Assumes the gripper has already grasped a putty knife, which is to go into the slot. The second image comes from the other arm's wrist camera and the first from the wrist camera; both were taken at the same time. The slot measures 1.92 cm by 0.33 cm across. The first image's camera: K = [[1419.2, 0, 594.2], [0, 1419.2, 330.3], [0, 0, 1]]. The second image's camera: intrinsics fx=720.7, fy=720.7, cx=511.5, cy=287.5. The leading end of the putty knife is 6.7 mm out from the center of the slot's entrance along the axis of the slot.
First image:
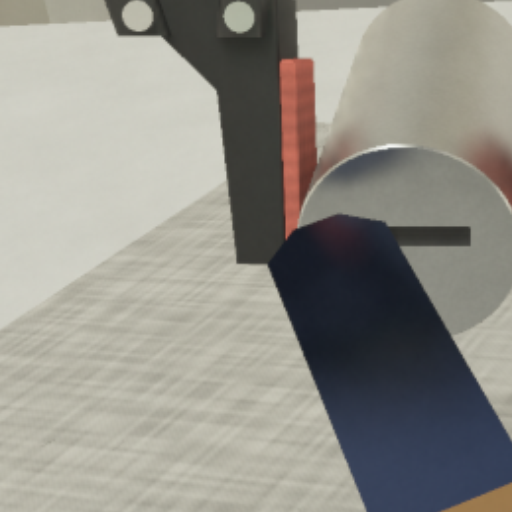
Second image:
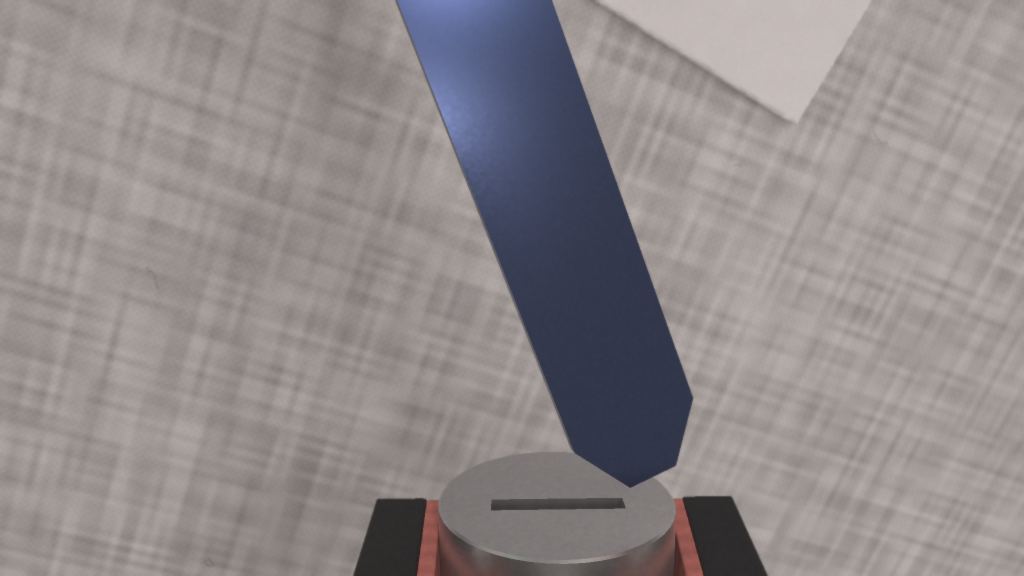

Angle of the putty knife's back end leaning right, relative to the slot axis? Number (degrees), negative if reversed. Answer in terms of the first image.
+19
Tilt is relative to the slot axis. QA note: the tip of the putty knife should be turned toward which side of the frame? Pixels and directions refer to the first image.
Right
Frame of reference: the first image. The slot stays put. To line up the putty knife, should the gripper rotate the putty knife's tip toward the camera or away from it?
Rotate the tip 6° toward the camera.
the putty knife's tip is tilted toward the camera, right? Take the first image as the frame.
no
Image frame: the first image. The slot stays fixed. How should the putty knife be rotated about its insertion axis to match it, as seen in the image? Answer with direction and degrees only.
clockwise 12 degrees
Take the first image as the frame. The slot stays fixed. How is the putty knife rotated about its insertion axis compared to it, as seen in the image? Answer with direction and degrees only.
counterclockwise 12 degrees
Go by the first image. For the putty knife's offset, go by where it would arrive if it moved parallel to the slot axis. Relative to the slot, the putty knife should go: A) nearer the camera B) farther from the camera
B
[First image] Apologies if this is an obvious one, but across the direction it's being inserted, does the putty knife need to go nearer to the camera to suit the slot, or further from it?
further
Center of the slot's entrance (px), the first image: (407, 236)
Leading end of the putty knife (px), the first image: (316, 224)
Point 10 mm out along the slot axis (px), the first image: (401, 268)
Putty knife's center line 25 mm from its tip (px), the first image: (356, 304)
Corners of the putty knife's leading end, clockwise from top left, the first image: (293, 229), (338, 213), (340, 218), (295, 234)
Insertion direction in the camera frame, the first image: [-0.02, -0.53, 0.85]
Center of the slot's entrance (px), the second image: (557, 503)
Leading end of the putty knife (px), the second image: (651, 475)
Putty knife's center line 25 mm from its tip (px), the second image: (588, 307)
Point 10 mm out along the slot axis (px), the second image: (557, 438)
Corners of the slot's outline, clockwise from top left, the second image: (491, 499), (622, 497), (625, 508), (490, 510)
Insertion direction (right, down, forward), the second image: [0.01, 0.98, 0.17]
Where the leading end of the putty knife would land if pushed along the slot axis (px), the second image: (650, 521)
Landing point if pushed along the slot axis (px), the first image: (323, 203)
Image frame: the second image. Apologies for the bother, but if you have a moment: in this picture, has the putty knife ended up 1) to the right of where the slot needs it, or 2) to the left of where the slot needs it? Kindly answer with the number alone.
1
